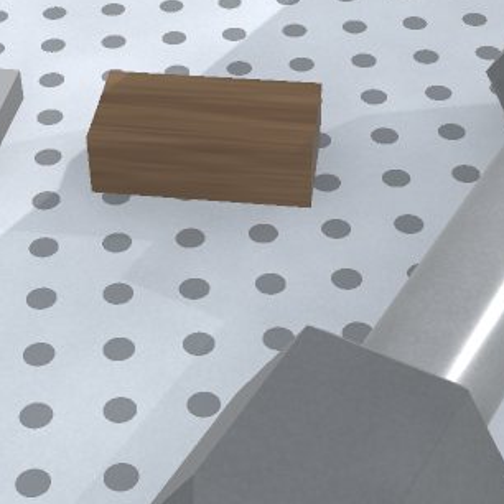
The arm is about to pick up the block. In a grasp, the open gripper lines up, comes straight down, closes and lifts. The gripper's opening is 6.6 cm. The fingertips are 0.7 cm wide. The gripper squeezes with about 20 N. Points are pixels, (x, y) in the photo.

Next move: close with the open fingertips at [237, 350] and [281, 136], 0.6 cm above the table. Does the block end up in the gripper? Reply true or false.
false
